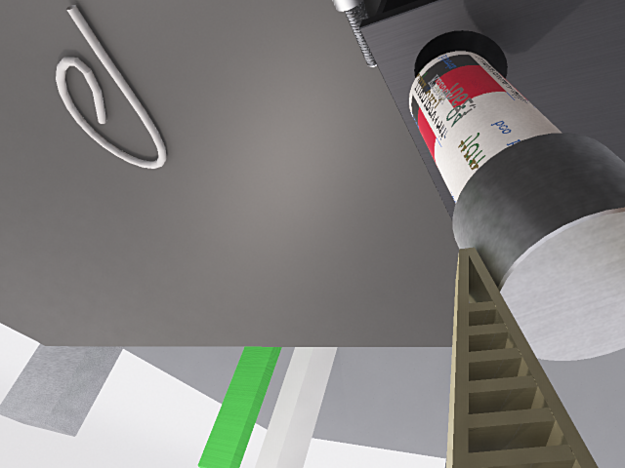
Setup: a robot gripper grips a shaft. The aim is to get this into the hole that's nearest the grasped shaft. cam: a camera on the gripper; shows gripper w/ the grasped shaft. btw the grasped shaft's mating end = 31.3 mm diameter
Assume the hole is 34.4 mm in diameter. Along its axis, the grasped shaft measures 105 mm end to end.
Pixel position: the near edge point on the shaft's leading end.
(454, 55)
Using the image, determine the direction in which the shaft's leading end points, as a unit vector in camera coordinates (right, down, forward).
[-0.05, -0.59, 0.80]
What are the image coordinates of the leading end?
(451, 93)
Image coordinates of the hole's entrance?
(459, 72)
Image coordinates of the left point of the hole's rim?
(414, 66)
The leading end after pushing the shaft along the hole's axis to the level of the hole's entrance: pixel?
(456, 68)
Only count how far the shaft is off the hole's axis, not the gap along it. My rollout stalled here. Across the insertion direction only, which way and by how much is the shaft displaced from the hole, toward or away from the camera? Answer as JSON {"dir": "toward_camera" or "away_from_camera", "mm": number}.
{"dir": "toward_camera", "mm": 1.5}
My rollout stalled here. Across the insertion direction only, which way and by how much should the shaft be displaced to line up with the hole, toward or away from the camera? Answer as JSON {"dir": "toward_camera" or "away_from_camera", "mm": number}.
{"dir": "away_from_camera", "mm": 1.5}
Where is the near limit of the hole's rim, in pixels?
(468, 30)
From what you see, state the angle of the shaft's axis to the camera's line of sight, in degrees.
26.5 degrees
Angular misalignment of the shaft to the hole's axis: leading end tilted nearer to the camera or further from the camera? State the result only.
Further
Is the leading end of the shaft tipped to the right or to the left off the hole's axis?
Left
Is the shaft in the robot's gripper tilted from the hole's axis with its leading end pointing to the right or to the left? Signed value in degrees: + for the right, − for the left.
-19.1
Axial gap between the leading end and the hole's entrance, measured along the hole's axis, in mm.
15.2 mm
